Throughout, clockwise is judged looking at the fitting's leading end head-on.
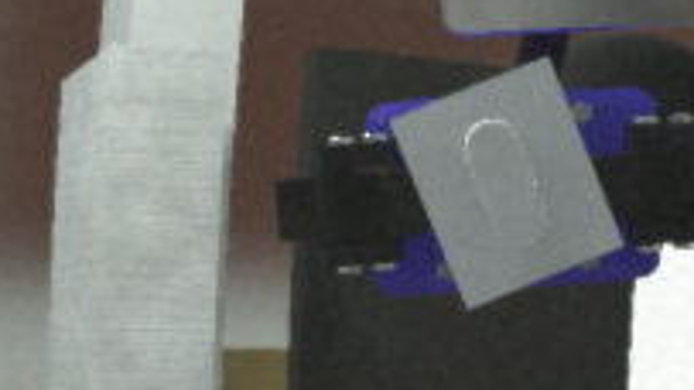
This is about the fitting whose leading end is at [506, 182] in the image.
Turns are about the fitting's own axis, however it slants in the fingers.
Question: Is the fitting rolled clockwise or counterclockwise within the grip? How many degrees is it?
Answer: 19° counterclockwise

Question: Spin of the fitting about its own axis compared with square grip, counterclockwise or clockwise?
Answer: counterclockwise
